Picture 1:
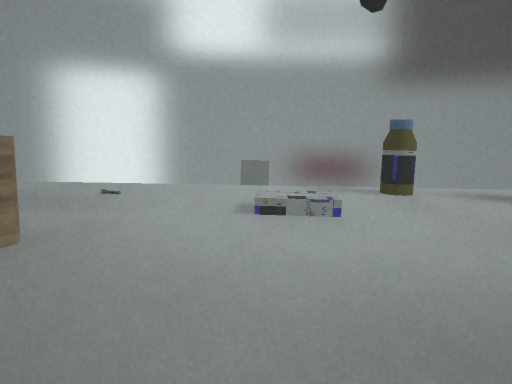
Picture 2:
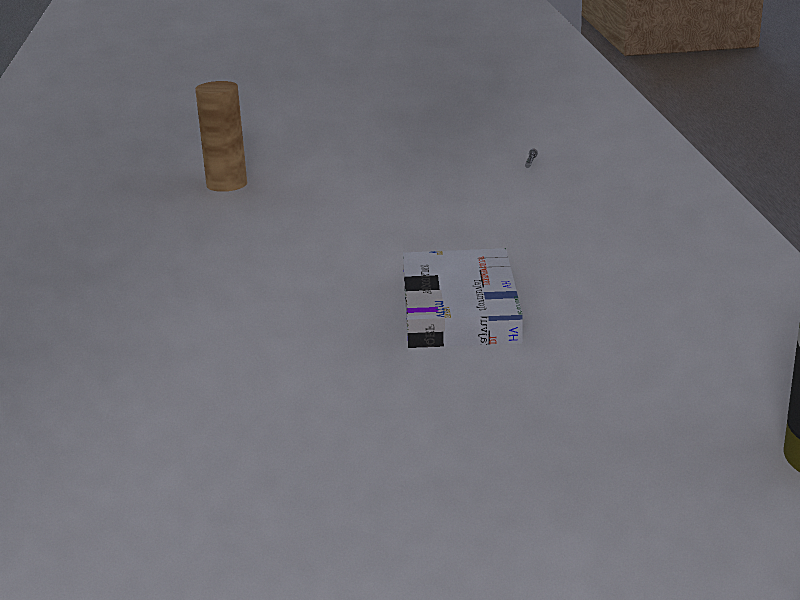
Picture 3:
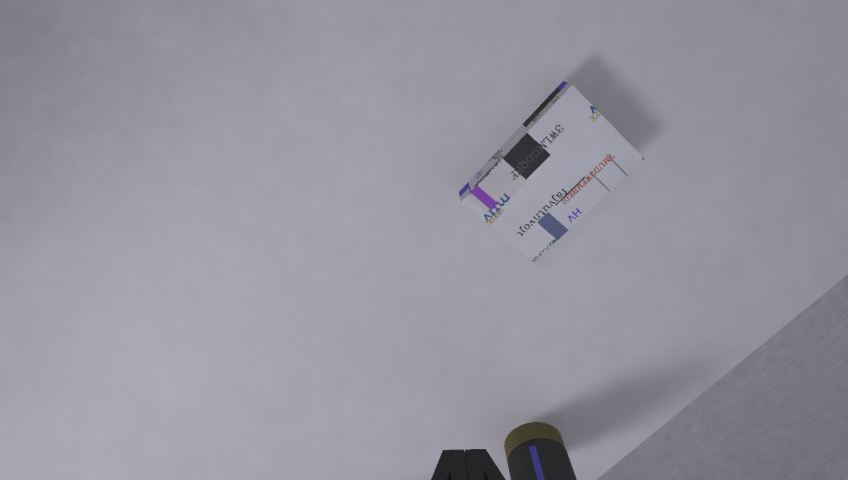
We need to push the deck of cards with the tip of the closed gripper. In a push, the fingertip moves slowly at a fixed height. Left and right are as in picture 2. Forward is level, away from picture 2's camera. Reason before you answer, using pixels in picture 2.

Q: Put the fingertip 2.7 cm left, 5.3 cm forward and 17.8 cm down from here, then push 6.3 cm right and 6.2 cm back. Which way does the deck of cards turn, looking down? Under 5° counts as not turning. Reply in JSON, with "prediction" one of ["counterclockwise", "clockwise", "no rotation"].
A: Center of mass: (459, 295)
Path: (344, 307) to (468, 362)
Looking along the push, its line passes 4.5 cm right of the center of mass.
Pushing on the right turns it counterclockwise.
Answer: {"prediction": "counterclockwise"}
